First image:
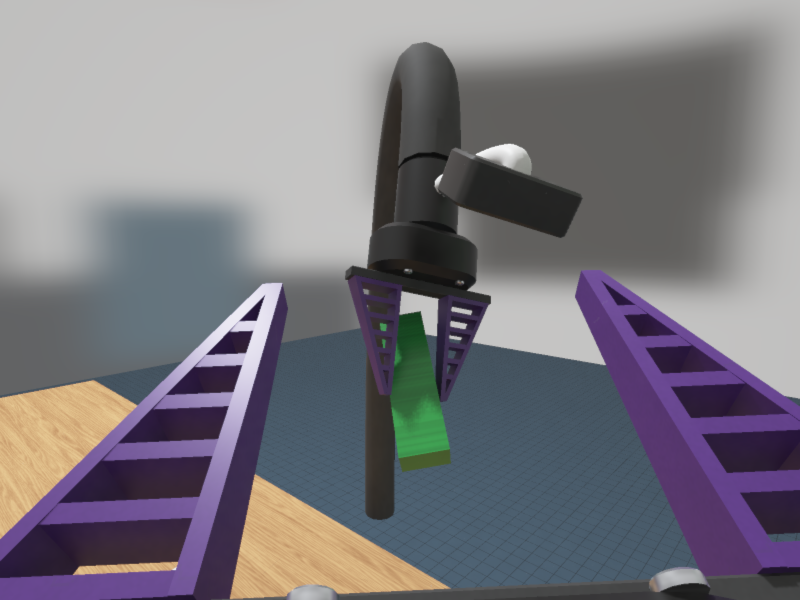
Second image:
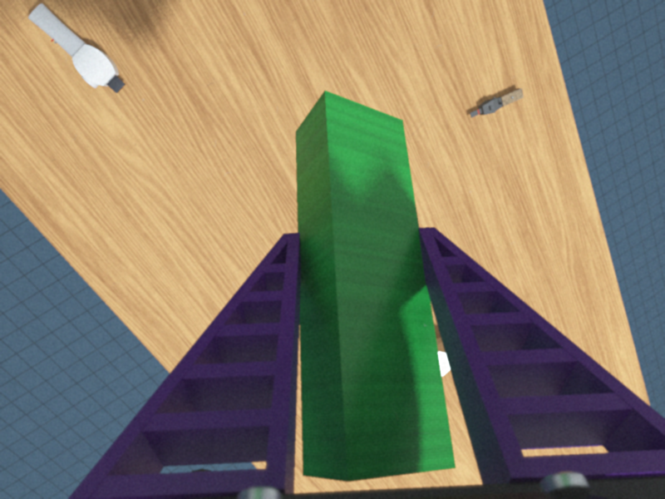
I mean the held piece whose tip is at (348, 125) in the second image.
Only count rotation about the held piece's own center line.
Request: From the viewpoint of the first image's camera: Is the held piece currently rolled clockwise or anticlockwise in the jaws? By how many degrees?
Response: Anticlockwise, 30 deg
